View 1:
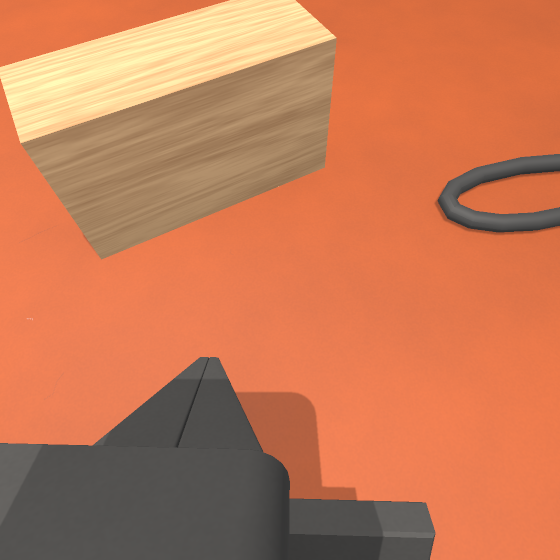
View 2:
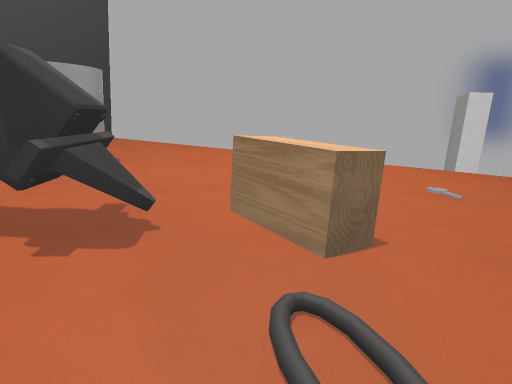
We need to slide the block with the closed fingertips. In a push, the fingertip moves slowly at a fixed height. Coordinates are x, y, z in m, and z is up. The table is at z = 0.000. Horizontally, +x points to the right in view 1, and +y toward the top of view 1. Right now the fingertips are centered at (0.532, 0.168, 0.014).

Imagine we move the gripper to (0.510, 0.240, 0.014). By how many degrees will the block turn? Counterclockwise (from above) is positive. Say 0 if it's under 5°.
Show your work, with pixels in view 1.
The push goes from (210, 366) to (165, 176).
In view 1, it goes mostly up.
The center of mass is at (188, 126). Projected to the push's height, it's at (195, 153).
The push's line passes left of the center of mass.
Pushing up, left of the center of mass, turns it clockwise.
Answer: -13
